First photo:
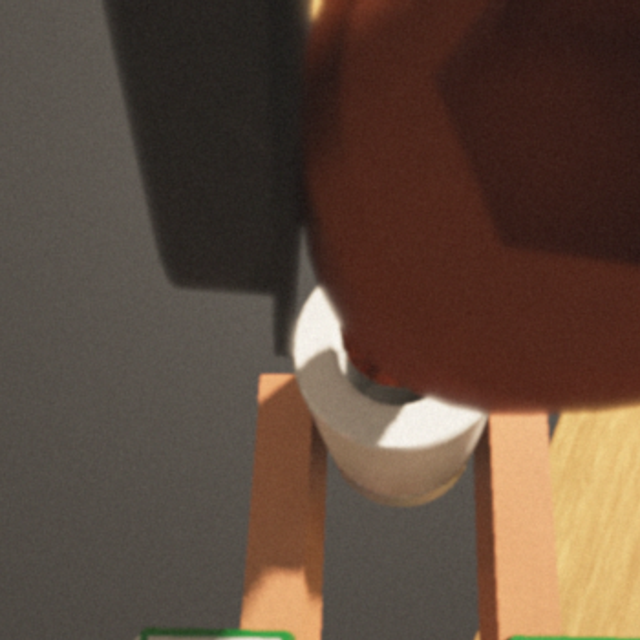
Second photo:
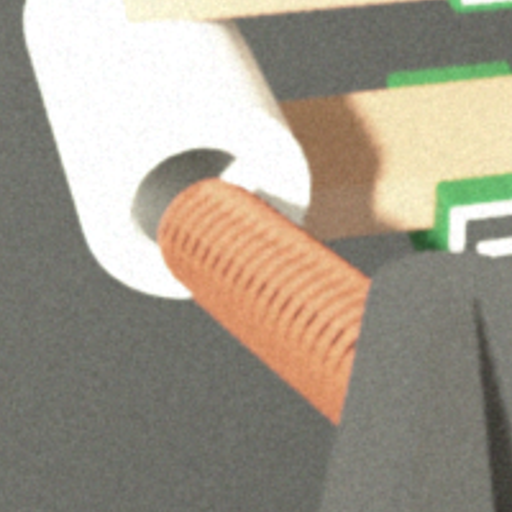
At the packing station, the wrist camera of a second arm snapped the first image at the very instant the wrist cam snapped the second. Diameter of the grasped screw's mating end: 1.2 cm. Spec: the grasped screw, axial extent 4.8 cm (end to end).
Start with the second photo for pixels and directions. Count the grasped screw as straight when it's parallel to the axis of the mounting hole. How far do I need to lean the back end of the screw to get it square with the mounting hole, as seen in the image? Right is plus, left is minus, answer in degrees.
-17°
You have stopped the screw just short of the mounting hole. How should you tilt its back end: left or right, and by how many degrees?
Left, 17°
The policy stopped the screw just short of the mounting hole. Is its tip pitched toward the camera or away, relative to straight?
Its tip is pitched away from the camera.
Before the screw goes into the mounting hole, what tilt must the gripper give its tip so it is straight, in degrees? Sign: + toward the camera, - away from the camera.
+5°
